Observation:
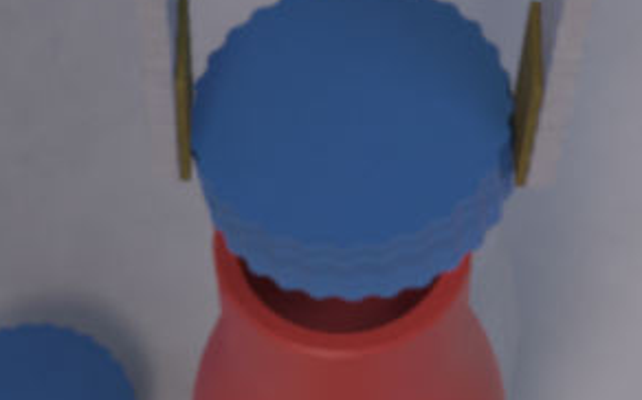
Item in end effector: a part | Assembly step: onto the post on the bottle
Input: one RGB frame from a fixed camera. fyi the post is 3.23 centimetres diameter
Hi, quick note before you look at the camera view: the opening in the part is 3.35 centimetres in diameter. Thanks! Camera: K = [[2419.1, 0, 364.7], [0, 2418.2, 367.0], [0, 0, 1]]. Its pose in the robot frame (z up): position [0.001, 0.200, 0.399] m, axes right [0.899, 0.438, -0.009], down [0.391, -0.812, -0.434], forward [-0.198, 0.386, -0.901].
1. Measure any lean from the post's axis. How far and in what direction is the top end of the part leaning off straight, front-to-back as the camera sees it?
4° away from the camera
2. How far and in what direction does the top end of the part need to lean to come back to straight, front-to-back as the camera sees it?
4° toward the camera
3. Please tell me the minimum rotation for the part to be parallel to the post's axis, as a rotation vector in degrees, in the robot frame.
[1, 6, 0]
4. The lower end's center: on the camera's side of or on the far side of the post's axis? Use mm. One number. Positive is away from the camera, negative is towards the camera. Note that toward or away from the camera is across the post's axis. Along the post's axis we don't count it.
1.0
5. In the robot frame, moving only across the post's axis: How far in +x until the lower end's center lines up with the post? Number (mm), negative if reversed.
-1.6
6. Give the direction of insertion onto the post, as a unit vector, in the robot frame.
[0.00, 0.00, -1.00]
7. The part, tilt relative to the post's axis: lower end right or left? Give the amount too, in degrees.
right, 5°
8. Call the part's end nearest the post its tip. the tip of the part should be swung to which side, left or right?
left
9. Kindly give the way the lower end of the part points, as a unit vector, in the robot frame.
[0.10, -0.02, -0.99]
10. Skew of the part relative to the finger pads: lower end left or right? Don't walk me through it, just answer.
right
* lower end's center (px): [358, 164]
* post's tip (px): [342, 238]
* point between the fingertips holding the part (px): [353, 141]
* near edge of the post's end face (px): [345, 350]
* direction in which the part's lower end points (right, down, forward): [0.09, 0.49, 0.87]
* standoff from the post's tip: 16.2 mm
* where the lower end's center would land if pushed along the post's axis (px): [360, 231]
